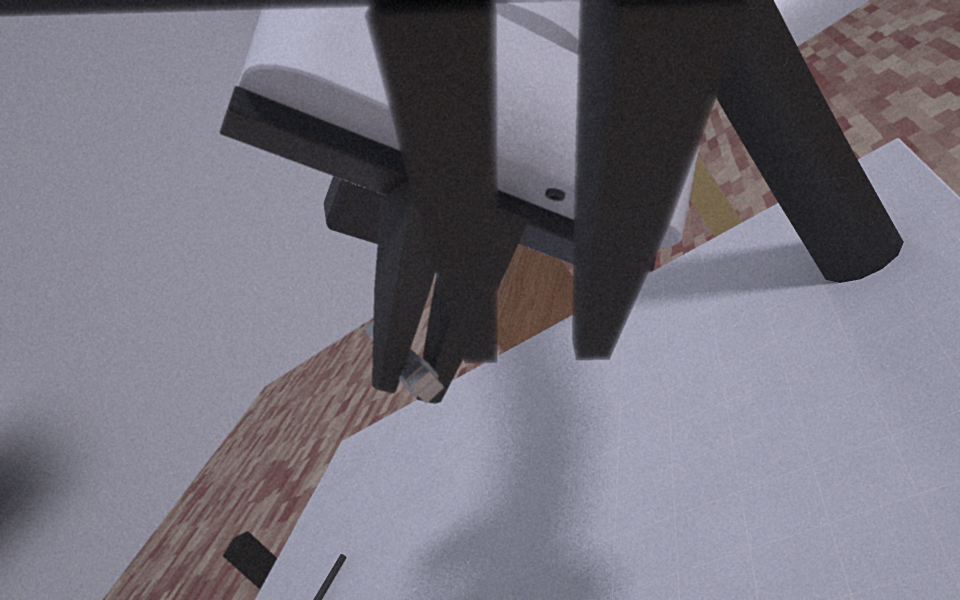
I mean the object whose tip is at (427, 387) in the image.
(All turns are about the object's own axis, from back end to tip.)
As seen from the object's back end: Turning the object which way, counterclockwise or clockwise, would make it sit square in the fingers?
clockwise
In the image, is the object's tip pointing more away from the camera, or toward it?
toward
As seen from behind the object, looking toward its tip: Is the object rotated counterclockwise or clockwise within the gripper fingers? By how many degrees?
31° counterclockwise
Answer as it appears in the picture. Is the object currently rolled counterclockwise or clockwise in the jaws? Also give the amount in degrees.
31° clockwise
